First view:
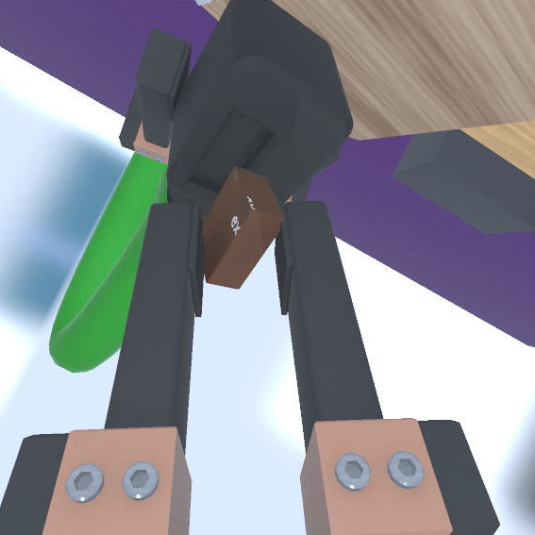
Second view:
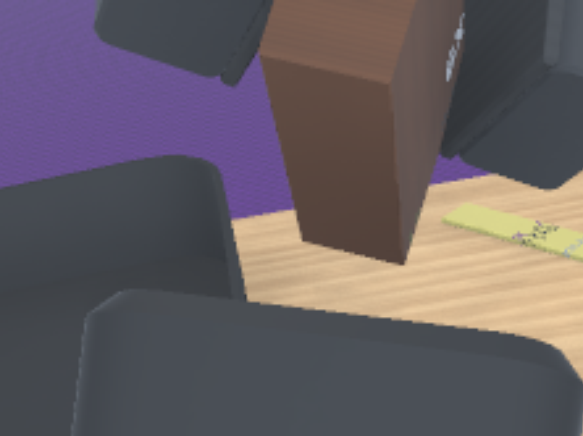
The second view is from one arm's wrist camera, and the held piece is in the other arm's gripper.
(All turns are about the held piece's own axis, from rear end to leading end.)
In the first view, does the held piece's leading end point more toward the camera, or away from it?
Away

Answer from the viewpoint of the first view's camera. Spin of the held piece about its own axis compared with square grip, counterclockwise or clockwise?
Clockwise

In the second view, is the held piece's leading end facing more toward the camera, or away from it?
Toward
